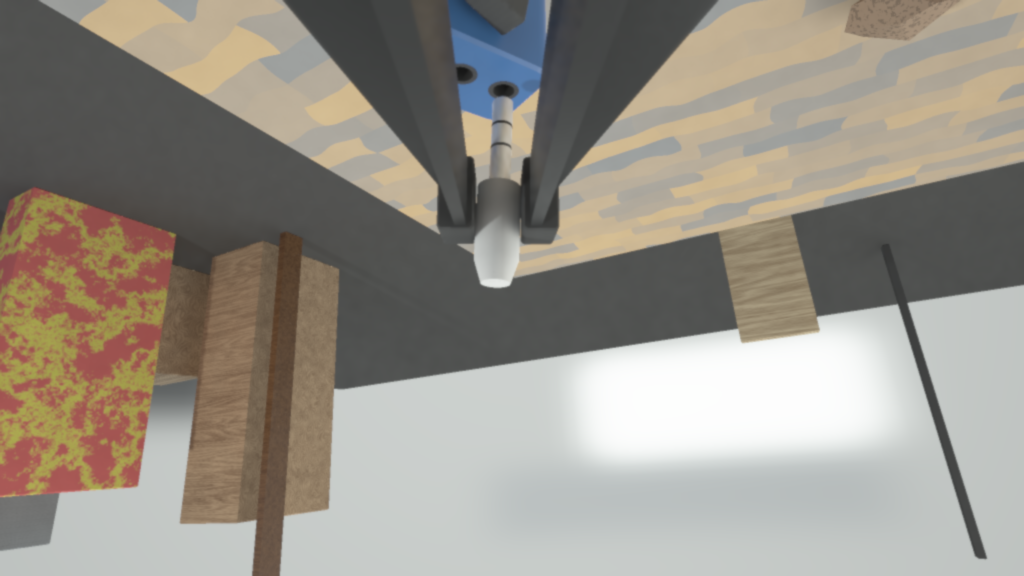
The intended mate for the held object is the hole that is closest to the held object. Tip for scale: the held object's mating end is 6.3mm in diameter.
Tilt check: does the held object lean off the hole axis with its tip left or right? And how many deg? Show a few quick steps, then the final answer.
Tip at [503, 100]
50 mm back along its center line: [496, 251]
If it were straight, that would be at [502, 252]
The difference has a component of 5.9 px left
At about 3.48 px/mm, that's 5.9 / 3.48 = 1.7 mm
Its tail end leans asin(1.7 / 50) = 2° that way, so its tip points right
=> 2° right
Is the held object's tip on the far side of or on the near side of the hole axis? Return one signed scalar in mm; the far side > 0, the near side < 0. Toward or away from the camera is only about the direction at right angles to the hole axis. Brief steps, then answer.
Tip at [503, 100], hole at [503, 90]
Gap along the axis ≈ 6.6 mm
Pushed straight in, it lands at [503, 82]
Its miss has a component of 8.5 px to the near side
Scale that way ≈ 1.94 px/mm
Offset = 8.5 / 1.94 = 4.4 mm
=> -4.4
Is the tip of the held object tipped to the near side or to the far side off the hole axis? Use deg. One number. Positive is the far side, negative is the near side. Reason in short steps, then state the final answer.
If it were straight, the held object would be seen about 56° from end-on
It's seen about 55° from end-on
Its tail end leans 56 - 55 = 1° to the near side, so its tip points to the far side
=> +1
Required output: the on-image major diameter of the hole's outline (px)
22
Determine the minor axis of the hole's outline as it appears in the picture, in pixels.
13
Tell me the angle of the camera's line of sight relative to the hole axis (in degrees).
55
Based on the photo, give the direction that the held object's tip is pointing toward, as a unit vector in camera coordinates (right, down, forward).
[0.03, -0.96, 0.28]
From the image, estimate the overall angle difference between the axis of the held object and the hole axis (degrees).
2
